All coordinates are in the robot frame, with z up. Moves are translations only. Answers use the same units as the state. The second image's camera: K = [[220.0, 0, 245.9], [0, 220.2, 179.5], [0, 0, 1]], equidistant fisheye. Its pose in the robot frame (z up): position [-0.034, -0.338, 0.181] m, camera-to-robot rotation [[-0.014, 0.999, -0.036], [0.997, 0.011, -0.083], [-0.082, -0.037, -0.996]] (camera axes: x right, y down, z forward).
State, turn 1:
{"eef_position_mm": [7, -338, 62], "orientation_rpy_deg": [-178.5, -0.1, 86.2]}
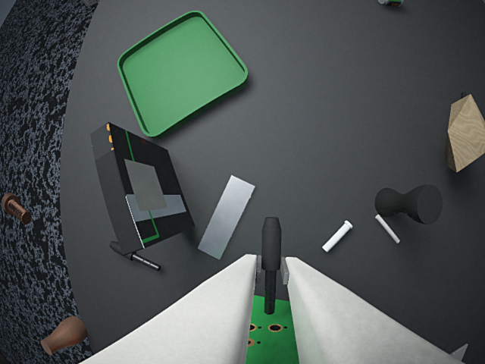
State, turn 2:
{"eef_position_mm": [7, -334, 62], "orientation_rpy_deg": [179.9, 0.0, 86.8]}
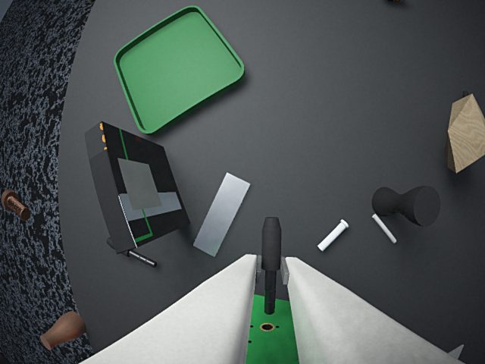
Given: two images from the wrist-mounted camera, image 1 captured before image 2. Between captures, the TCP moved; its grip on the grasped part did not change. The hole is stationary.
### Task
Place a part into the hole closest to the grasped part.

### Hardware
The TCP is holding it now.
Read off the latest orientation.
[179.9, 0.0, 86.8]
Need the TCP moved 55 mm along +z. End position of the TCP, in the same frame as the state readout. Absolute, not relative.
[7, -334, 117]
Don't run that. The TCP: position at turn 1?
[7, -338, 62]
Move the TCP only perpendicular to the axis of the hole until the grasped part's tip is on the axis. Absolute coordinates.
[7, -335, 65]
